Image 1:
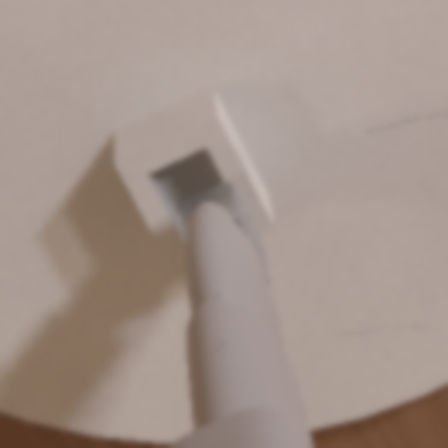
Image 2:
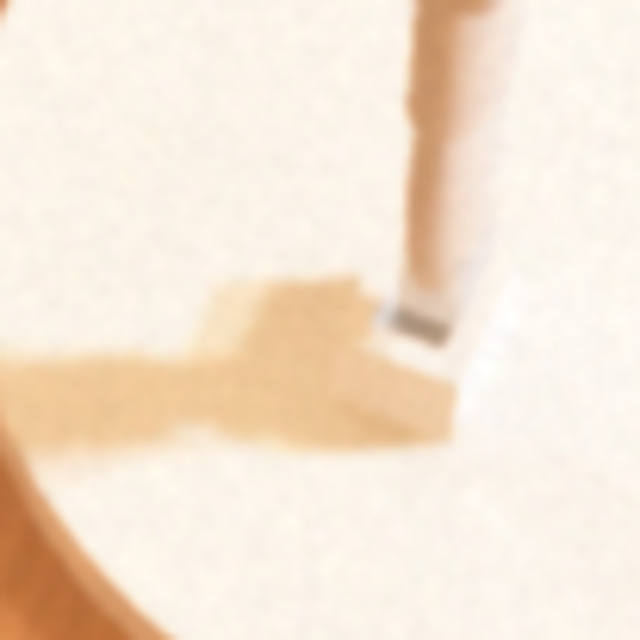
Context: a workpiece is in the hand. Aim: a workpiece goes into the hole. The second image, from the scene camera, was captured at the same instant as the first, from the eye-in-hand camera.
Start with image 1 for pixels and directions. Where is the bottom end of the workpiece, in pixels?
(221, 221)
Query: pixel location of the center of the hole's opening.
(195, 196)
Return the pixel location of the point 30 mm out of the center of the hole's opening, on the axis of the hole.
(213, 344)
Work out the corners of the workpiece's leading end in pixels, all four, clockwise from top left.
(179, 201), (230, 178), (262, 242), (212, 264)
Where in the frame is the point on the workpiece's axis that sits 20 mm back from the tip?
(236, 320)
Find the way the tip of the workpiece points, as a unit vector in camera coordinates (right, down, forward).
[-0.03, -0.31, 0.95]
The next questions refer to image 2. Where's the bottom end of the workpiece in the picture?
(445, 283)
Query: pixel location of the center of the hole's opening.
(428, 297)
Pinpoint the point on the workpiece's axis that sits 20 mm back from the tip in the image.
(458, 141)
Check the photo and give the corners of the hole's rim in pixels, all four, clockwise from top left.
(412, 244), (484, 271), (444, 351), (371, 324)
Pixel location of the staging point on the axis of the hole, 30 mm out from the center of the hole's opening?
(447, 83)
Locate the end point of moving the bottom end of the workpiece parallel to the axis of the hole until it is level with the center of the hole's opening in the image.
(441, 318)
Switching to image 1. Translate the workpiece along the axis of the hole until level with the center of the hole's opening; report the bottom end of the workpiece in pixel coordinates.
(217, 200)
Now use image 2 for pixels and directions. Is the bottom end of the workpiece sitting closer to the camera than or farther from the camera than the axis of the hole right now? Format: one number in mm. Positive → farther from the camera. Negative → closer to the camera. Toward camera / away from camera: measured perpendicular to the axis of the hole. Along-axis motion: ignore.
-2
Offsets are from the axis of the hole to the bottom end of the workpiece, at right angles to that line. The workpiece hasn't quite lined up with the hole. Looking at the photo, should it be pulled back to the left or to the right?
It should be pulled back to the left.
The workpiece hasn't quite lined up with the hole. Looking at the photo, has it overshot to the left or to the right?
It has overshot to the right.
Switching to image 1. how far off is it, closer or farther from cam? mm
farther, 1 mm
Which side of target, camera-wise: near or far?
Far.
